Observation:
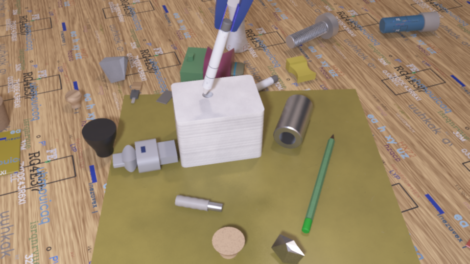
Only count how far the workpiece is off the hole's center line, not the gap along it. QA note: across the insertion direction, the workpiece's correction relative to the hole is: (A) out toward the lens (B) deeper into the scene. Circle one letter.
B
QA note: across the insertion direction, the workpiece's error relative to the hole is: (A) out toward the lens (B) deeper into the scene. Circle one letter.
A
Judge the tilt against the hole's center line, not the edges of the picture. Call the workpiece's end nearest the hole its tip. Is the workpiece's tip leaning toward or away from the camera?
It's leaning away from the camera.
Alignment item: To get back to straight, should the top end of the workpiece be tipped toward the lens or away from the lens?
The top end should be tipped 2° away from the lens.
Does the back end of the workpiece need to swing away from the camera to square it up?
Yes
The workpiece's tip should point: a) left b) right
b
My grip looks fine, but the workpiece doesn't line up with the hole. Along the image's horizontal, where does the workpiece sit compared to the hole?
To the left of it.
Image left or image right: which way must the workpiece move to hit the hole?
Image right
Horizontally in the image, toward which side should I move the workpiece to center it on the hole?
The right.
